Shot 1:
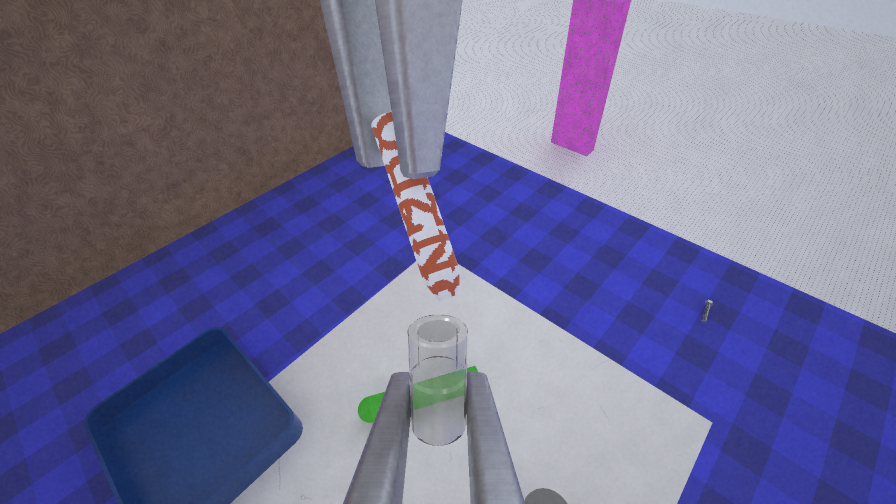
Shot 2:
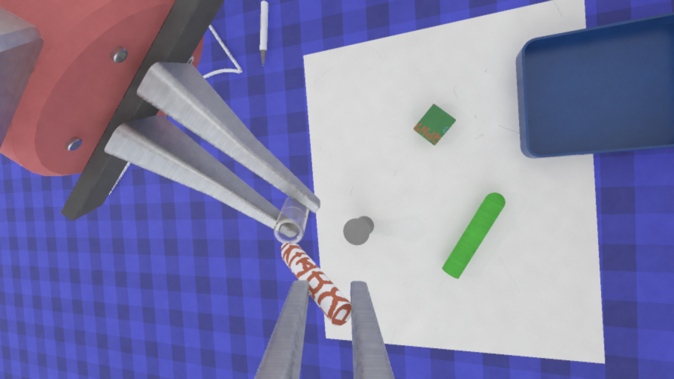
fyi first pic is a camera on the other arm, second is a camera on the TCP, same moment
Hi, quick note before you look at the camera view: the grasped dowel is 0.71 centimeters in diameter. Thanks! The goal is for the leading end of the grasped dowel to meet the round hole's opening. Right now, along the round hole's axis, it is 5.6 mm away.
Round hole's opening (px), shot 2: (288, 232)
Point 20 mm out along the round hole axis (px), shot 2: (278, 265)
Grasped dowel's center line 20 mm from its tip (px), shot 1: (415, 197)
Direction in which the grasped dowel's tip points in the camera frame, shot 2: [-0.54, -0.35, 0.77]
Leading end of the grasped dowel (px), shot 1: (449, 297)
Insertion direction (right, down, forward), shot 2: [0.01, -0.37, 0.93]
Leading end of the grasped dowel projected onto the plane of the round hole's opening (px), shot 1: (449, 323)
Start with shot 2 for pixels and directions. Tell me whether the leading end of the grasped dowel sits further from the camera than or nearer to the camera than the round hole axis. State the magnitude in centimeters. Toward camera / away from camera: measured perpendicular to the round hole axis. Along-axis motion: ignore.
Further, 0.3 cm
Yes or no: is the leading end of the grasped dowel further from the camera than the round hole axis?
Yes
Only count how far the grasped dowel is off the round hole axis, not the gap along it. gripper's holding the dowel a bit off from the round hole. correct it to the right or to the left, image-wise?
to the left
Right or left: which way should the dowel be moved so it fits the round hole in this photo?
left
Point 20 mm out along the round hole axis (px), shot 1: (436, 226)
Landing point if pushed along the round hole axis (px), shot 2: (288, 238)
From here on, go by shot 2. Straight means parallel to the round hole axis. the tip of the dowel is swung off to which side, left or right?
left
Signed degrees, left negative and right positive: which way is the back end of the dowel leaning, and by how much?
+32°
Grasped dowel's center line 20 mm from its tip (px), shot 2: (313, 279)
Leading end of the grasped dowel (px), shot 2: (286, 247)
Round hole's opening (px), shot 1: (437, 328)
